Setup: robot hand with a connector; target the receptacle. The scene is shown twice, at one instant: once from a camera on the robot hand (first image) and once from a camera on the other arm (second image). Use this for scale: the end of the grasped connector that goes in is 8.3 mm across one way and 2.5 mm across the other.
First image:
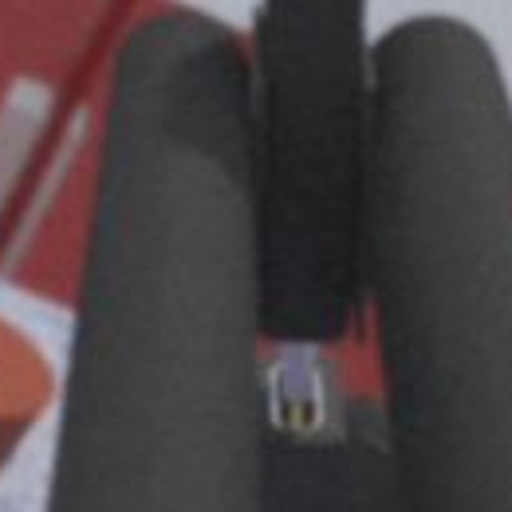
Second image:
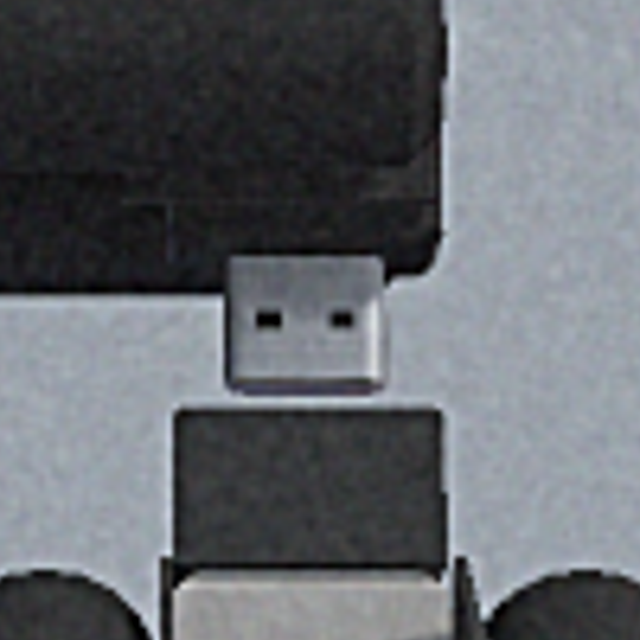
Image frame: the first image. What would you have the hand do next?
It's lined up and straight, so push it straight in.

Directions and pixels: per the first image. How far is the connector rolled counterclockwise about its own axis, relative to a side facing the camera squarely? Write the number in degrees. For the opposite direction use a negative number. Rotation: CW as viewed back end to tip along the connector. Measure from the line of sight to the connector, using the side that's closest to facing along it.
+3

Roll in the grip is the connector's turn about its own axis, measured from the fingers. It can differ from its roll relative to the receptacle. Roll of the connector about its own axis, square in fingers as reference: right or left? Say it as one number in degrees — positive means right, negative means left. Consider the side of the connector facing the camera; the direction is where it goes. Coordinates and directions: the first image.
0
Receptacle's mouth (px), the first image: [296, 396]
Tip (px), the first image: [296, 375]
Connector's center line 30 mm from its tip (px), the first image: [311, 26]
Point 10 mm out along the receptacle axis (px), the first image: [300, 285]
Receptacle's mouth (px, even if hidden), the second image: [305, 426]
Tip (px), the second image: [305, 390]
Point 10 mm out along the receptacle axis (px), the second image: [303, 239]
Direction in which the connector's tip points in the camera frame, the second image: [0.00, 0.96, -0.29]
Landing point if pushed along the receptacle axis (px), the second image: [305, 426]
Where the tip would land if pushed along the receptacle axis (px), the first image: [295, 396]

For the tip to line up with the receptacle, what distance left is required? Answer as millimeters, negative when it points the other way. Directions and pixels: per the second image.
0.0
